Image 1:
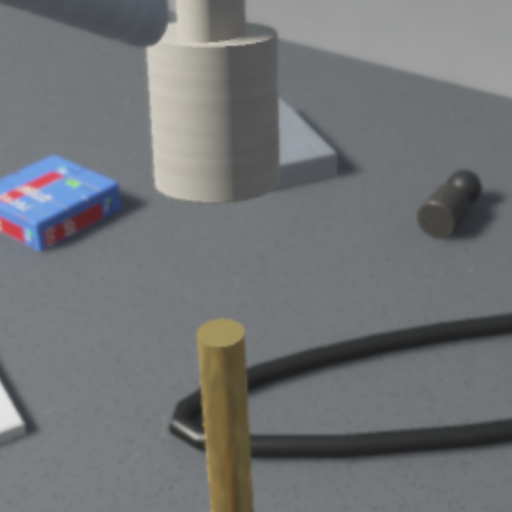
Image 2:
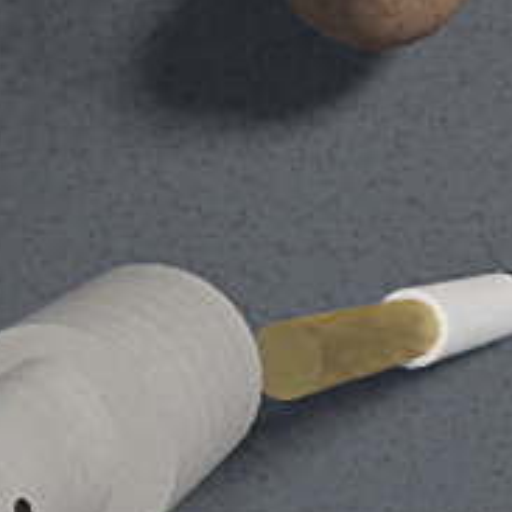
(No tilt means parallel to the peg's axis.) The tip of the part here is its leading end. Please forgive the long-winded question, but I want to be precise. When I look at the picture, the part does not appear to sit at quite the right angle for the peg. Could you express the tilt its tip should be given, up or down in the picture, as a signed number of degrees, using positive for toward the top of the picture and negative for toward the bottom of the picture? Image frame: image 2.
-10°
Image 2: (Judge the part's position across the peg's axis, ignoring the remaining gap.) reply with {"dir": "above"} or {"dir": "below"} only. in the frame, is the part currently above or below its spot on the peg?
{"dir": "above"}
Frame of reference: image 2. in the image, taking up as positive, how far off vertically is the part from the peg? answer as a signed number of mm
+1.9 mm
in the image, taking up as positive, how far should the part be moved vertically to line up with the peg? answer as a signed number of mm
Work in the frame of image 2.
-1.9 mm
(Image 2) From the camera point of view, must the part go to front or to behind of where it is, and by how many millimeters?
To front, 1.3 mm
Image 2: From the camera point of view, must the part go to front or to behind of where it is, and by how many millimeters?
To front, 1.3 mm
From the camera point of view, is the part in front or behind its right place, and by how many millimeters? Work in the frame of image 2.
Behind, 1.3 mm
